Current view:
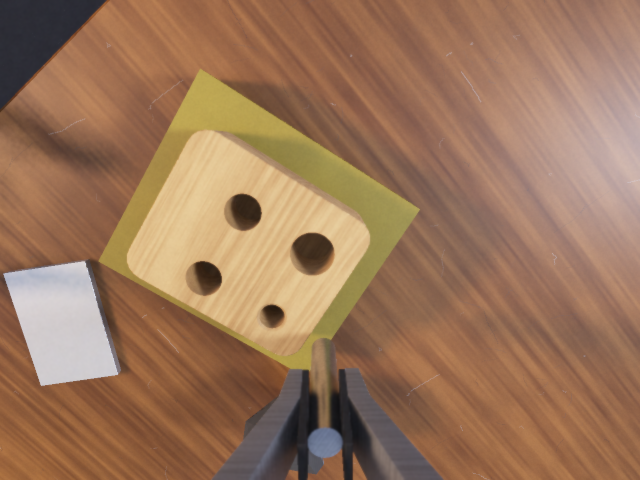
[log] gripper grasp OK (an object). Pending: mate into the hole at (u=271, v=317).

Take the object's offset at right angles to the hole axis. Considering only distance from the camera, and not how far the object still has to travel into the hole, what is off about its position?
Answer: It is too far from the camera
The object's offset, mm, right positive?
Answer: 22.3 mm
